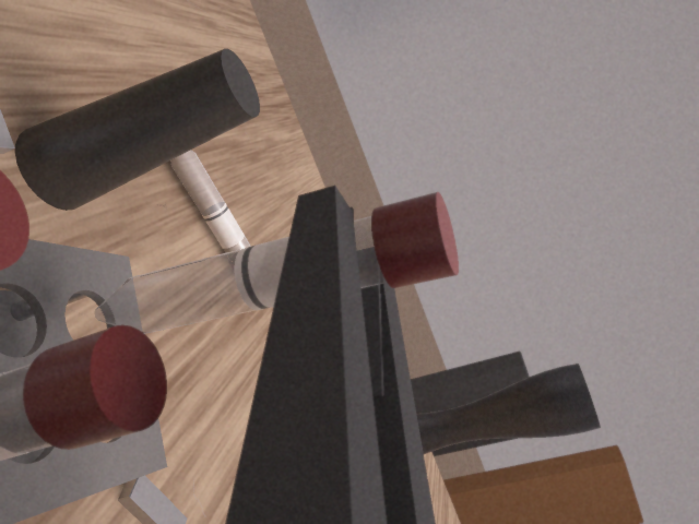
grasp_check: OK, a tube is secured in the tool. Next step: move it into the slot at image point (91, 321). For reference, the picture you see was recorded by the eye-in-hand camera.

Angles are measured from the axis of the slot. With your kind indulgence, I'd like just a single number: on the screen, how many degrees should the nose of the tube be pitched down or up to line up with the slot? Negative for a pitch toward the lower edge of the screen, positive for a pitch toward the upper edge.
-5.0°
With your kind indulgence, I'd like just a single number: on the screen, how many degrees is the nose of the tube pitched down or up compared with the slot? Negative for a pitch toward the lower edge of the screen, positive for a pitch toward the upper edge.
+5.0°
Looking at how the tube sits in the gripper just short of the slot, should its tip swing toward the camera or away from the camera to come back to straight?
Its tip should swing 2.7° toward the camera.
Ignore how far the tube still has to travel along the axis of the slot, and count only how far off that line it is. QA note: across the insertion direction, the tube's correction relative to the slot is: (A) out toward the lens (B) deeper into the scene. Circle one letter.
B
